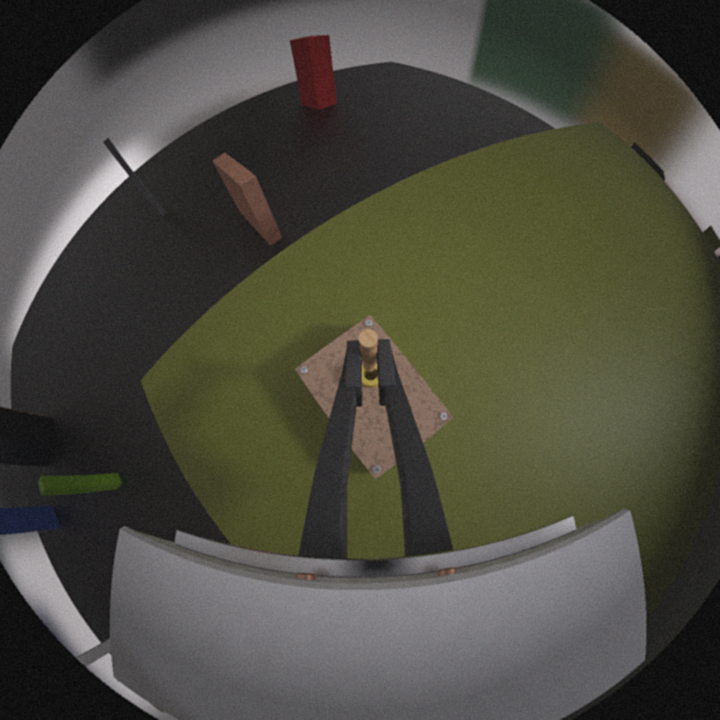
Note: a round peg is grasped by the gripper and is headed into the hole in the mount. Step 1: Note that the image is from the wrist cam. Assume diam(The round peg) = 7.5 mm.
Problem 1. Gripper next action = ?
It's lined up and straight, so slide it straight in.
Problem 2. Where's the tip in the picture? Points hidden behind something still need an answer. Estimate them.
[369, 365]
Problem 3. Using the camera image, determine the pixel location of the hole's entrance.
[370, 373]
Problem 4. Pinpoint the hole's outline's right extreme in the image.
[377, 373]
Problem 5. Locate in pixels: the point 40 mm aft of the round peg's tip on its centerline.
[368, 344]
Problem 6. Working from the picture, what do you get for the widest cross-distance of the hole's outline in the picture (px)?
14 px
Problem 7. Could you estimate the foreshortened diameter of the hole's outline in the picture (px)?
14 px
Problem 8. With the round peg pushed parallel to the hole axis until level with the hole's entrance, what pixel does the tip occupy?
[369, 373]
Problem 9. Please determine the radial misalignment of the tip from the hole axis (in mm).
1 mm
